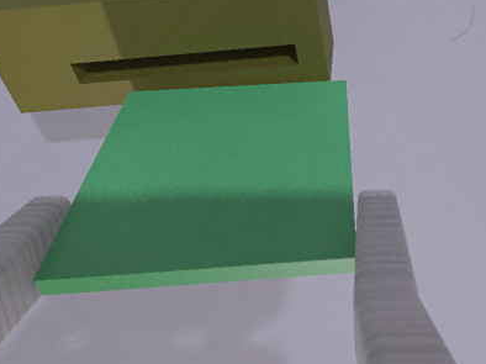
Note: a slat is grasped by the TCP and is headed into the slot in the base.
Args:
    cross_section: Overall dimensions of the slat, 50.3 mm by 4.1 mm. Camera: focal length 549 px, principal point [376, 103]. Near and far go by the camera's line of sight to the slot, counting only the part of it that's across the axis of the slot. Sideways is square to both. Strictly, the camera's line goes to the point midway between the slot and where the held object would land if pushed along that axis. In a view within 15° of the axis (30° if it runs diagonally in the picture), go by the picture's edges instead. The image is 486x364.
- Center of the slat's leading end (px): [240, 92]
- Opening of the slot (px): [185, 64]
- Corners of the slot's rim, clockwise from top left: [69, 63], [294, 44], [299, 65], [79, 84]
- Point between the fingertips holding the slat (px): [217, 222]
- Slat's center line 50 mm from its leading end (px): [202, 265]
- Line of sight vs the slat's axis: 35°
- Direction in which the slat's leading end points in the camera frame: [-0.08, -0.58, 0.81]
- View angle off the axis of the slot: 36°
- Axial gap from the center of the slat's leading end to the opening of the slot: 1.4 mm
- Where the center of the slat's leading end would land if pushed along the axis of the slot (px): [241, 89]
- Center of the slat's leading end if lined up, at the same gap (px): [183, 67]

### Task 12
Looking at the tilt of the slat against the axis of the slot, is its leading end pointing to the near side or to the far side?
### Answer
Far side

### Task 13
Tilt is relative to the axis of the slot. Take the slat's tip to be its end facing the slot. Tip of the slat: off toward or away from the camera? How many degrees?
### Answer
Away, 2°

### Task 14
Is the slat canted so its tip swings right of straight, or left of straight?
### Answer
Left

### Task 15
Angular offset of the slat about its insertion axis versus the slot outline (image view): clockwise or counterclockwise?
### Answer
clockwise

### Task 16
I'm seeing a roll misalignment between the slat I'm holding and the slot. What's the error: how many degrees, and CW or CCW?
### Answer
4° CW

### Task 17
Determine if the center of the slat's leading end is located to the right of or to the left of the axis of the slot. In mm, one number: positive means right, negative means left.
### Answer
13.8

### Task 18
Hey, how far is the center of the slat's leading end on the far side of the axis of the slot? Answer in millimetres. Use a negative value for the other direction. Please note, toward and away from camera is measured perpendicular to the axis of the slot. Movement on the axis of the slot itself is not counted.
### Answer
1.0
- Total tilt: 3°
